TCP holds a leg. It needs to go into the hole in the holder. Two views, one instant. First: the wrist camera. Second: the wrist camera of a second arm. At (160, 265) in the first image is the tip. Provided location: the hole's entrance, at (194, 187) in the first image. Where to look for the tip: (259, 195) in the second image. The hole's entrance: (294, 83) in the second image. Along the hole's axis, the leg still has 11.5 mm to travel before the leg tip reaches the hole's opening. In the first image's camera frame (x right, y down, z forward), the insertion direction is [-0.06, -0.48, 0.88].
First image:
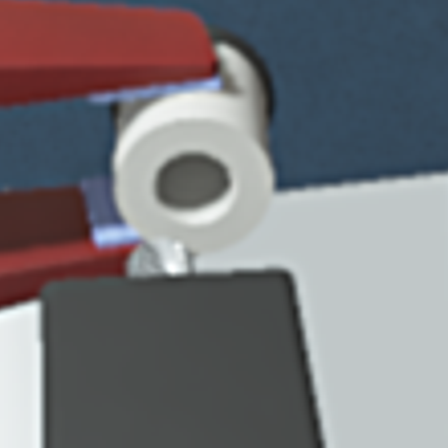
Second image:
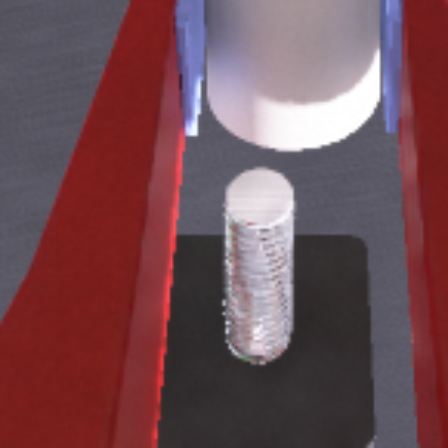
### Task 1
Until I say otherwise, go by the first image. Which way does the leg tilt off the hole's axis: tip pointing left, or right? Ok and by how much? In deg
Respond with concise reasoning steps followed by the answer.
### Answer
Tip at (160, 265)
30 mm back along its center line: (176, 426)
If it were straight, that would be at (159, 419)
The difference has a component of 17.0 px right
At about 9.76 px/mm, that's 17.0 / 9.76 = 1.7 mm
Its rear end leans asin(1.7 / 30) = 3° that way, so its tip points left
Answer: left, 3 degrees
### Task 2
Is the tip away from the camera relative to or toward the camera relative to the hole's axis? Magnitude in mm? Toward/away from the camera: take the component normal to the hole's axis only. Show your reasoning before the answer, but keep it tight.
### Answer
The first image: tip at (160, 265), hole at (194, 187)
The second image: tip at (259, 195), hole at (294, 83)
Let g be the gap along the axis, d the offset away from the first image's camera, and s the offset to the right in the first image
s ≈ -4.1 mm
In the first image it looks 9.1 mm out along the axis: 0.49 g + 0.87 d + 0.02 s = 9.1
In the second image it looks 11.3 mm out along the axis: 0.76 g - 0.66 s = 11.3
Solving: g = 11.3 mm, d = 4.2 mm
Answer: away, 4.2 mm
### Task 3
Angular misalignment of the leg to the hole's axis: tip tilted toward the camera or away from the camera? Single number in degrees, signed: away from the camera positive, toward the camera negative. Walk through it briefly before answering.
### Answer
If it were straight, the leg would be seen about 32° from end-on
It's seen about 34° from end-on
Its rear end leans 34 - 32 = 2° away from the camera, so its tip points toward the camera
Answer: -2
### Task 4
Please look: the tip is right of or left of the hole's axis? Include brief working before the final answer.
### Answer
Tip at (160, 265), hole at (194, 187)
Gap along the axis ≈ 11.5 mm
Pushed straight in, it lands at (161, 216)
Its miss has a component of 33.0 px left
Scale that way ≈ 8.12 px/mm
Offset = 33.0 / 8.12 = 4.1 mm
Answer: left
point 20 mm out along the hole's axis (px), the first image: (196, 274)
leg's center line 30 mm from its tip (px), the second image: (258, 382)
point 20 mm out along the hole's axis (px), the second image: (296, 224)
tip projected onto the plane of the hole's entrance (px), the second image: (257, 111)
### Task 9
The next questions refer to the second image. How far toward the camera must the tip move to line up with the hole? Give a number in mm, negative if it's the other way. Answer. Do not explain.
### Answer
-4.0
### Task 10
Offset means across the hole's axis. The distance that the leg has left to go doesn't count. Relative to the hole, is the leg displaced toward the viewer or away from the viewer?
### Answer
Toward the viewer
